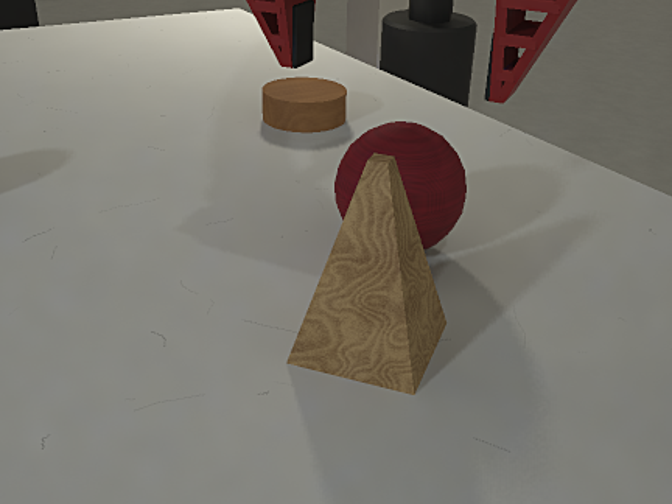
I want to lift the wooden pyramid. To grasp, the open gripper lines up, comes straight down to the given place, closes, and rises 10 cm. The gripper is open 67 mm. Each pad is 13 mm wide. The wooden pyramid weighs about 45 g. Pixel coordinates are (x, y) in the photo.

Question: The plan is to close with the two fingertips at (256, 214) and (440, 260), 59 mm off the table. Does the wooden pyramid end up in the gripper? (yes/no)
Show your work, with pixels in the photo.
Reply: Way in: clear.
Between the pads: nothing. They close 11 mm to the side of it.
Answer: no
